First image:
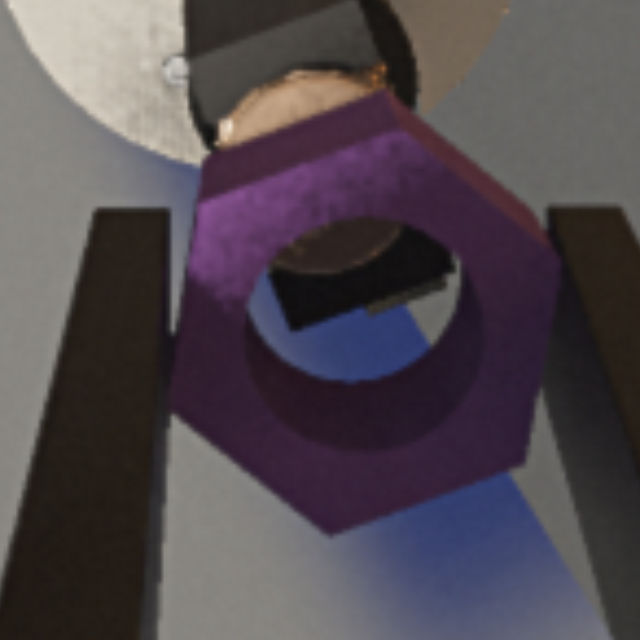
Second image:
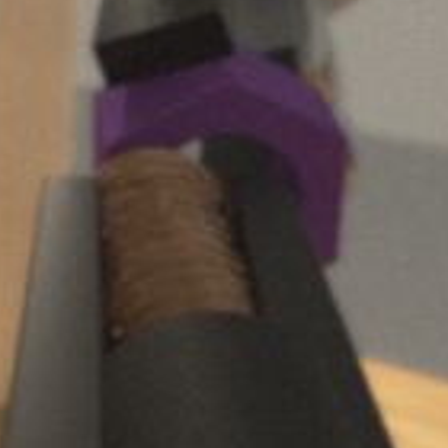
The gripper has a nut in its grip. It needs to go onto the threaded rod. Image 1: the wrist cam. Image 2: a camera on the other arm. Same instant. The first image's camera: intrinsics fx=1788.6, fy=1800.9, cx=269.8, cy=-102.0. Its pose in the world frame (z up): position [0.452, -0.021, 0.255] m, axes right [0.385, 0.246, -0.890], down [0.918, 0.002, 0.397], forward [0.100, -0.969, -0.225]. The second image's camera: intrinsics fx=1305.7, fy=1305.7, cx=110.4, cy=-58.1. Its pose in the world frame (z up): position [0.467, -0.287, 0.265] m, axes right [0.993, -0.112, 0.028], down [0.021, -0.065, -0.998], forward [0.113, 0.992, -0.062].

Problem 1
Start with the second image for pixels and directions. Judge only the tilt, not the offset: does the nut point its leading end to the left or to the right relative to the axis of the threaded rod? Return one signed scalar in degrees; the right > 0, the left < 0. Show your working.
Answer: Leading end at (225, 206)
10 mm back along its center line: (208, 162)
If it were straight, that would be at (208, 162)
The difference has a component of 0.0 px to the left
At about 8.89 px/mm, that's 0.0 / 8.89 = 0.0 mm
Its rear end leans asin(0.0 / 10) = 0° that way
Answer: 0

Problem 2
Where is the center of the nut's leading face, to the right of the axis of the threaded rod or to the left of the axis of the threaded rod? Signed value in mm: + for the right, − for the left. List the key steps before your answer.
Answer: Leading end at (225, 206), threaded rod at (149, 212)
Gap along the axis ≈ 0.1 mm
Pushed straight on, it lands at (225, 207)
Its miss has a component of 74.2 px to the right
Scale that way ≈ 9.54 px/mm
Offset = 74.2 / 9.54 = 7.8 mm
Answer: 7.8

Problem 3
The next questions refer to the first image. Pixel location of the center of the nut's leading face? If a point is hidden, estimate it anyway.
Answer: (351, 274)

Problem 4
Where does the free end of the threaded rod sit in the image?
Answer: (319, 177)

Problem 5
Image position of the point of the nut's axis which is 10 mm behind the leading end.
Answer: (360, 318)

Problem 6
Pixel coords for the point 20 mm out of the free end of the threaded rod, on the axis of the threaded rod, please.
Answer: (334, 254)

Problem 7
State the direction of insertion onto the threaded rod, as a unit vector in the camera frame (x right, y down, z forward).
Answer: [-0.02, -0.10, 0.99]

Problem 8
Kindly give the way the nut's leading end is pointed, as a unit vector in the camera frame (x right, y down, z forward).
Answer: [-0.02, -0.10, 0.99]

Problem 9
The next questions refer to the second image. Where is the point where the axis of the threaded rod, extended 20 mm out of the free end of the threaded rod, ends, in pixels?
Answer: (127, 128)

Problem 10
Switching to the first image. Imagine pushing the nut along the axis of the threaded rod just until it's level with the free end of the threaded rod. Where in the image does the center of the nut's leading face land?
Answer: (351, 274)
